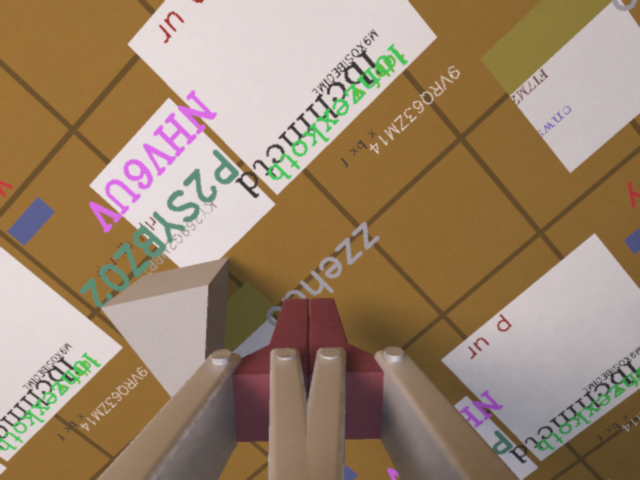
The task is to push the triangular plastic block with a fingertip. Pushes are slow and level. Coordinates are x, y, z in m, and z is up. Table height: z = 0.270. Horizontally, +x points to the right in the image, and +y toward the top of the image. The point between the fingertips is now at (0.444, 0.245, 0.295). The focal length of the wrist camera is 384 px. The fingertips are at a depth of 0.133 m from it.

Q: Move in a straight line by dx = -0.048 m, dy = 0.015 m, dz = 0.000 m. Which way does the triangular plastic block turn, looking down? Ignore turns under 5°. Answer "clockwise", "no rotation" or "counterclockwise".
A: counterclockwise

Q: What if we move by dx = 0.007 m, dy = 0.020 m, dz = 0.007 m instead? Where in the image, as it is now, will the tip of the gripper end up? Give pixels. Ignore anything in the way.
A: (332, 272)

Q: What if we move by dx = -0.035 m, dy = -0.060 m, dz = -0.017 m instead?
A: (228, 434)

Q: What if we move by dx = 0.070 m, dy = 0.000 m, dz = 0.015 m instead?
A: (532, 342)
